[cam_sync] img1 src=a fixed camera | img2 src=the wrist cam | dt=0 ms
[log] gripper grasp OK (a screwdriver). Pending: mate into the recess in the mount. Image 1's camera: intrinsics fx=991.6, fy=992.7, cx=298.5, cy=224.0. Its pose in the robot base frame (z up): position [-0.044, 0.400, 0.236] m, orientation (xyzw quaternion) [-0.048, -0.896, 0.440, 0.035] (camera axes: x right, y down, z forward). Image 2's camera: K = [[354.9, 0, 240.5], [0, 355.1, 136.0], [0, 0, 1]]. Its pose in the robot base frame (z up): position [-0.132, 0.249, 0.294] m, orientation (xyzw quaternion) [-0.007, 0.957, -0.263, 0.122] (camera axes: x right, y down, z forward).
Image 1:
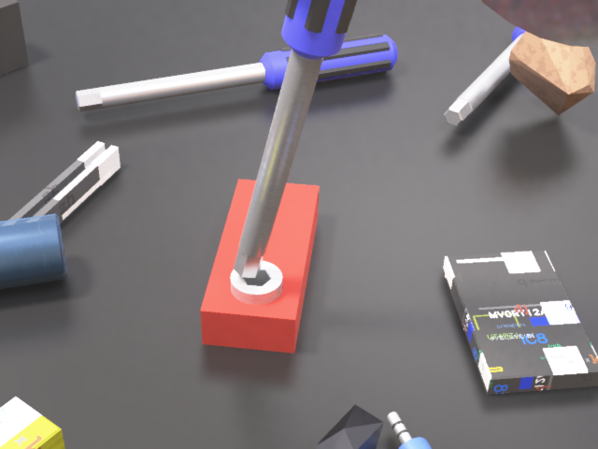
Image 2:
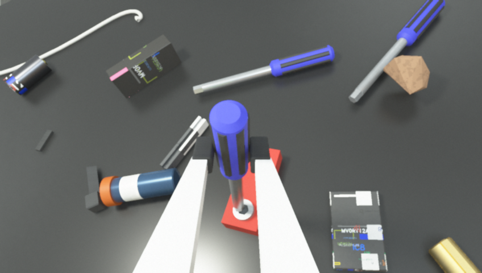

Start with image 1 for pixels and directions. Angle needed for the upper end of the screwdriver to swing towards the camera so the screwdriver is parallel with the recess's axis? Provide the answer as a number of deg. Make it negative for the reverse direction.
-3

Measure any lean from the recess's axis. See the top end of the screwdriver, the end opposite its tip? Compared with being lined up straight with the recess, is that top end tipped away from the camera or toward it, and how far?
Toward the camera, 3 degrees.

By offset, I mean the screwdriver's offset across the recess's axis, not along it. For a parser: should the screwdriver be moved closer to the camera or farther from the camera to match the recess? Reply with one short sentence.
It should be moved closer to the camera.

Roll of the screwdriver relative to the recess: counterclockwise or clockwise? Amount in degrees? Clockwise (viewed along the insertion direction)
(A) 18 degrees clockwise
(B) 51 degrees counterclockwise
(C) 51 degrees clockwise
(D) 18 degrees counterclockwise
D

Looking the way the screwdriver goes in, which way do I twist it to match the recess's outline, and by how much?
Clockwise, 18°

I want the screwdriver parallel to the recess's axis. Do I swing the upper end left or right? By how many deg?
12 degrees left

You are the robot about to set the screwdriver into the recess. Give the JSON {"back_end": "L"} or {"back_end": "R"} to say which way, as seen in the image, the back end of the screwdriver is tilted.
{"back_end": "R"}

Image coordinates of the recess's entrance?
(256, 277)

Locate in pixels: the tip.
(246, 270)

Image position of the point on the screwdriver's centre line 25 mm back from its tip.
(262, 212)

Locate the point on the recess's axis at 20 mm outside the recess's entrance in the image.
(256, 228)

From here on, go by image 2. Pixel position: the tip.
(238, 206)

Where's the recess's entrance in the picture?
(243, 209)

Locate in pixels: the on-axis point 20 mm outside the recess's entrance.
(237, 200)

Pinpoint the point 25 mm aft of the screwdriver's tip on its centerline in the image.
(237, 197)

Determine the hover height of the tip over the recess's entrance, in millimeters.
2.0

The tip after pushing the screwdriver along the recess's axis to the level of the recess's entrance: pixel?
(239, 207)

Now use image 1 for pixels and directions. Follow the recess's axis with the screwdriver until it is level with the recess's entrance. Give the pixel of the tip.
(246, 274)
